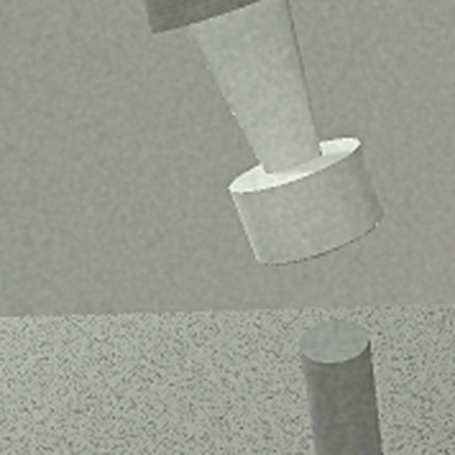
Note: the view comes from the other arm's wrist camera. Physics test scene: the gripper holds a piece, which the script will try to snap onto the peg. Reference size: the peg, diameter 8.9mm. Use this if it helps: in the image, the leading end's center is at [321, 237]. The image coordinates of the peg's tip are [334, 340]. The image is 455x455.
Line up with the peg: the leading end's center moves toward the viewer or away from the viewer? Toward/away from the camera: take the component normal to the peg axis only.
Away

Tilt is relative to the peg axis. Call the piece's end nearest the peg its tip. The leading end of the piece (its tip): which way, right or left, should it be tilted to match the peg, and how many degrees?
Left, 12°

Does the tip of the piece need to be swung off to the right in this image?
No.

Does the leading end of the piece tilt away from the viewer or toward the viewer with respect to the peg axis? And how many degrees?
Toward, 17°

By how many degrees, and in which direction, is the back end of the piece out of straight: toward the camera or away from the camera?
17°, away from the camera

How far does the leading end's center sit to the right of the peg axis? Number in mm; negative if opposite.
0.1

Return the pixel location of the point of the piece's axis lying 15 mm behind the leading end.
[275, 115]

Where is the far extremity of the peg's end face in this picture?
[331, 320]

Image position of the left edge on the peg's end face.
[299, 345]

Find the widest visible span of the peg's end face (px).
71 px

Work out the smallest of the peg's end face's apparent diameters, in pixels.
42 px

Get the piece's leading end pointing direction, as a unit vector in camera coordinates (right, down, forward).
[0.31, 0.90, 0.30]

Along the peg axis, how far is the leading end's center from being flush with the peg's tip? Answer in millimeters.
19.0 mm

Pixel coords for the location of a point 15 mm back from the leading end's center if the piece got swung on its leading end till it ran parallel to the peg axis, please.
[306, 121]

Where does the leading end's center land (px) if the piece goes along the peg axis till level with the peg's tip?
[338, 367]
